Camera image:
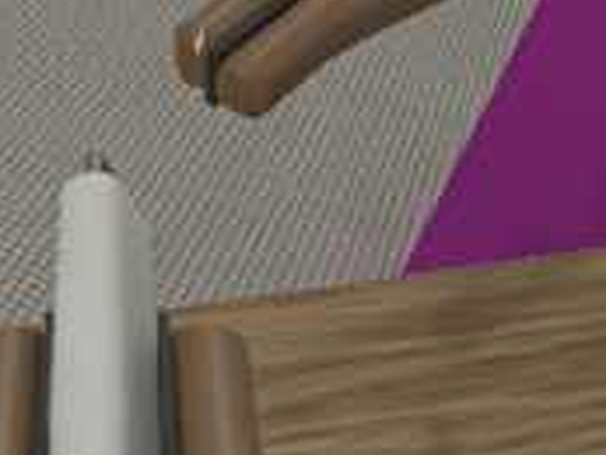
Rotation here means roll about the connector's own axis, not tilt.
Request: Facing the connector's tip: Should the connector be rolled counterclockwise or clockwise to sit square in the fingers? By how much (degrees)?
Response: counterclockwise, 26 deg

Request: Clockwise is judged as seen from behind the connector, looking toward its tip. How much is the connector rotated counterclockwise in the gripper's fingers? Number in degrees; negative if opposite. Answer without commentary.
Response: 26
